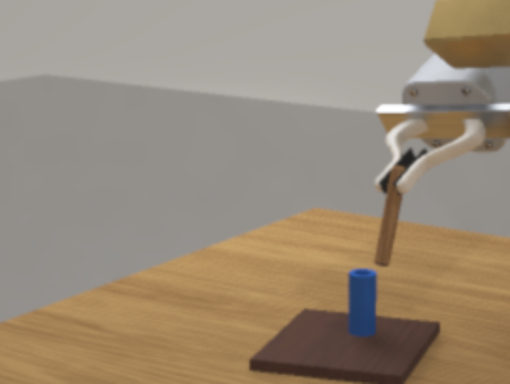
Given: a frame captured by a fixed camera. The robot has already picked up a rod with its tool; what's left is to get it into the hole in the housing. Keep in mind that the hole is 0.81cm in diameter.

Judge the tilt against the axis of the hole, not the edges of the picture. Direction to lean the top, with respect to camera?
Toward the camera.
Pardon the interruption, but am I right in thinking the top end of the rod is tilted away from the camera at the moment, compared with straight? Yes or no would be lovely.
Yes
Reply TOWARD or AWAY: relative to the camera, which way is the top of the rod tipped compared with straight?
AWAY
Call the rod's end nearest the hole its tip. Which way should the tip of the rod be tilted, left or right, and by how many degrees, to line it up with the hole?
Right, 10 degrees
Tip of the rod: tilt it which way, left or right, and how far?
10° to the right
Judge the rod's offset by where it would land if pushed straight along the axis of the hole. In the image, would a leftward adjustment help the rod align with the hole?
Yes
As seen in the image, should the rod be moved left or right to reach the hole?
Left
